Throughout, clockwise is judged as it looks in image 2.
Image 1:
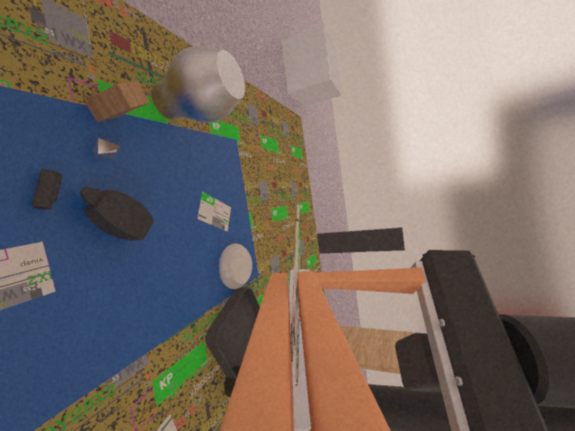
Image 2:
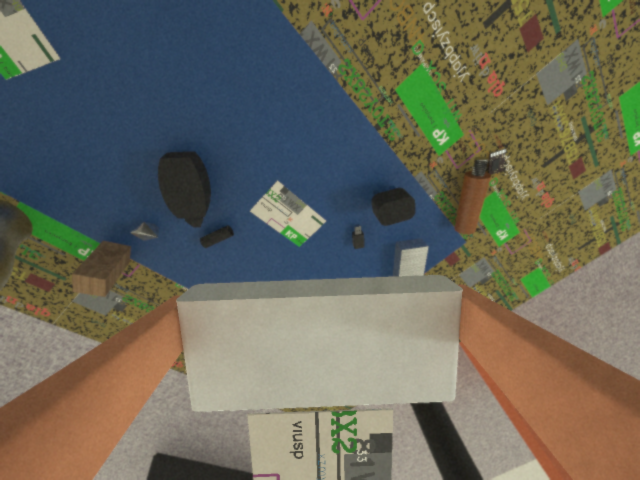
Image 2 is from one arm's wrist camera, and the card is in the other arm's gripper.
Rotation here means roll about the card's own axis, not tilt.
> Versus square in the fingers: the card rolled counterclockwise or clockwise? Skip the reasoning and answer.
counterclockwise
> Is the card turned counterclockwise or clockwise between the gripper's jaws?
counterclockwise
